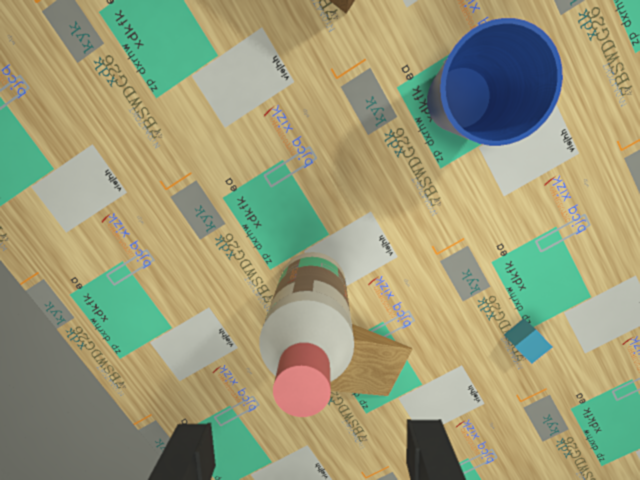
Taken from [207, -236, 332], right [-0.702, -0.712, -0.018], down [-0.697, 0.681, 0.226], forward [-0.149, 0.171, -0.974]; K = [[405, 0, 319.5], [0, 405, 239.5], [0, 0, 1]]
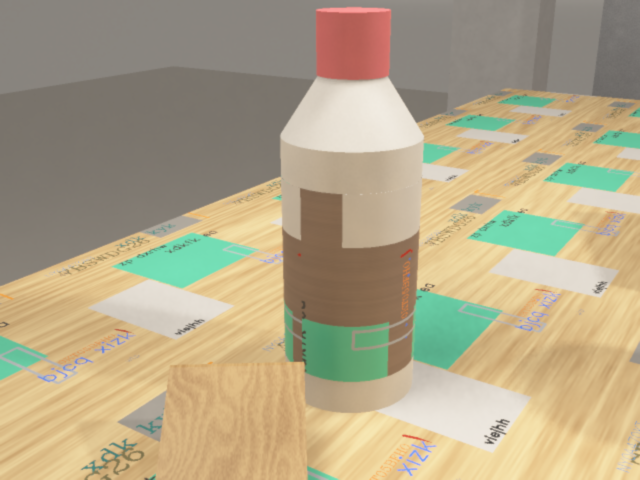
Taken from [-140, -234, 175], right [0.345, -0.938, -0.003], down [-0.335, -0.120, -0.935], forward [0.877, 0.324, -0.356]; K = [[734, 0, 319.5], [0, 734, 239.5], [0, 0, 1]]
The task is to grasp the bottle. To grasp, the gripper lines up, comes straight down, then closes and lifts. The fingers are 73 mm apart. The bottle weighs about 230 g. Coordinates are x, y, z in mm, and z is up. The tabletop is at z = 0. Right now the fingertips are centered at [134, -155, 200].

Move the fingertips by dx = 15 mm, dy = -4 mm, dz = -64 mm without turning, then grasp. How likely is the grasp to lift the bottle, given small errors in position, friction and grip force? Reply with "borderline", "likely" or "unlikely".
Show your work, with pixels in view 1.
Open fingertips: [230, 335] and [369, 332]
Their height above the table: 136 mm
Way in: clear.
The fingers overlap it by 22 mm from their tips.
They meet a corner or a slope.
That's too steep for friction to hold.
Answer: unlikely

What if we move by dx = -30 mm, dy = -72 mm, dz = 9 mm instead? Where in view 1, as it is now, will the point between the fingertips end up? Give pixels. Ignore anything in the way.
[521, 389]

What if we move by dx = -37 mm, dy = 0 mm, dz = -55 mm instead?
[363, 411]

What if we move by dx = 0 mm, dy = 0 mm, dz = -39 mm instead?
[313, 383]

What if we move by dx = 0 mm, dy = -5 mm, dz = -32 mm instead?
[321, 385]
